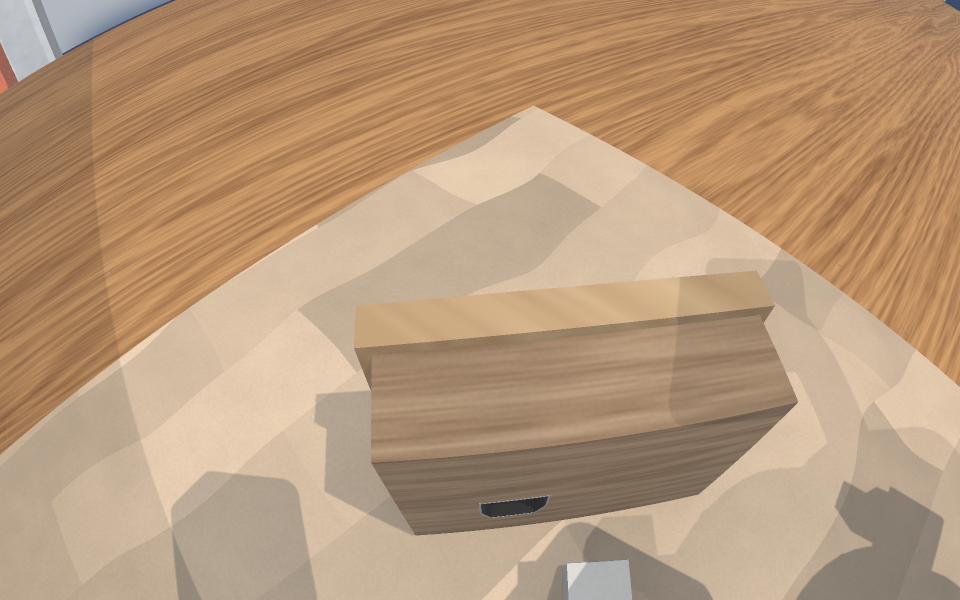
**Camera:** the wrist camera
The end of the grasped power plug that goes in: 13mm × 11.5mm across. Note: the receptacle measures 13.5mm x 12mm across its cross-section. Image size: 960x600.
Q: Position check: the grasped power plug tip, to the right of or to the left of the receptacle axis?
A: Right

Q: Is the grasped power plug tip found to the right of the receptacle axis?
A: Yes

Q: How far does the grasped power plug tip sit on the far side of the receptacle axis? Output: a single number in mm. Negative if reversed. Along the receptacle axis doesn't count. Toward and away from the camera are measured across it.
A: 8.6

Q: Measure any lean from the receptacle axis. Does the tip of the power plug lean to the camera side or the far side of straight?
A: It leans to the far side, by 4°.

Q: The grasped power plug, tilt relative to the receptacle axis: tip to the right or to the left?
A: Right

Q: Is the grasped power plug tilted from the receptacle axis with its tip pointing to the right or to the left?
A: Right

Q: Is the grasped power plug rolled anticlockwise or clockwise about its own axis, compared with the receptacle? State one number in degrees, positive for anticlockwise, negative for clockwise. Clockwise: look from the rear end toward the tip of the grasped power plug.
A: -2

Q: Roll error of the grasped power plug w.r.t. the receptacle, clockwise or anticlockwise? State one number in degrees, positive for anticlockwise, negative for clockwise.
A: -2
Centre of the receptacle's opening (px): (513, 508)
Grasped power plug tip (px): (592, 566)
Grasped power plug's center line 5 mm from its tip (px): (593, 588)
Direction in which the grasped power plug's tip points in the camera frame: [0.01, -0.75, 0.67]
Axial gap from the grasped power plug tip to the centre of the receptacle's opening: 14.1 mm
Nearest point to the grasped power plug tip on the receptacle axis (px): (522, 573)
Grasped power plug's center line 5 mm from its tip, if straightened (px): (595, 588)
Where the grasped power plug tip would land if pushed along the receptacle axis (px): (581, 506)
